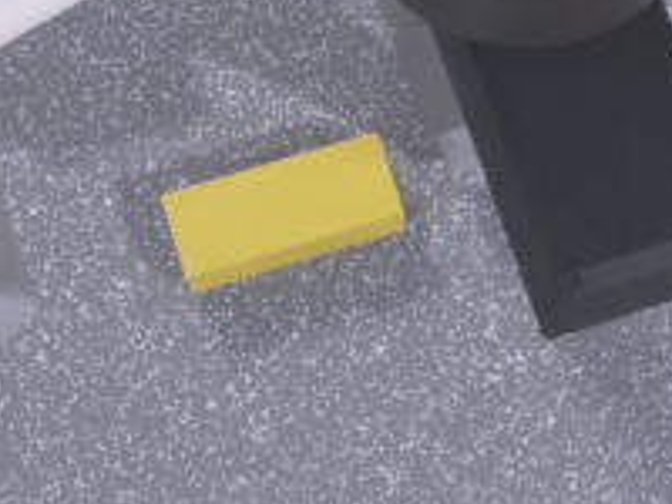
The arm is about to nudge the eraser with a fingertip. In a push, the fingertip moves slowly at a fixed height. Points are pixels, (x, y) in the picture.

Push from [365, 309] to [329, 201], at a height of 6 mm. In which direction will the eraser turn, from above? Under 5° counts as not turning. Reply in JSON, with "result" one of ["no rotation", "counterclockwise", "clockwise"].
{"result": "counterclockwise"}
